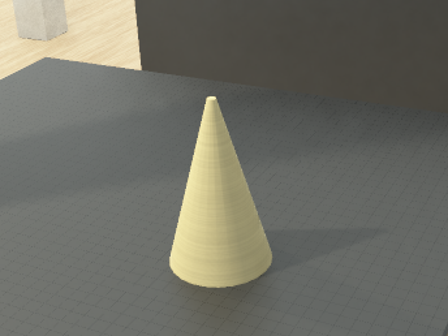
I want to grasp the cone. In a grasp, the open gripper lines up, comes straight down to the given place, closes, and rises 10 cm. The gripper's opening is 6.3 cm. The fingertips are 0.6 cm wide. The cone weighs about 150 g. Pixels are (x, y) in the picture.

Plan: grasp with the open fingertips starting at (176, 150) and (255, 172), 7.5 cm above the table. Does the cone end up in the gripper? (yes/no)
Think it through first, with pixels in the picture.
Way in: clear.
The fingers overlap it by 4.2 cm from their tips.
Width at the pads: 2.8 cm
Once gripped, the pads press on it about 15° from head-on.
Weight: about 150 g
Center of mass: (218, 217), 0.3 cm horizontally from the middle of where it's gripped
The pads can hold that.
Answer: yes
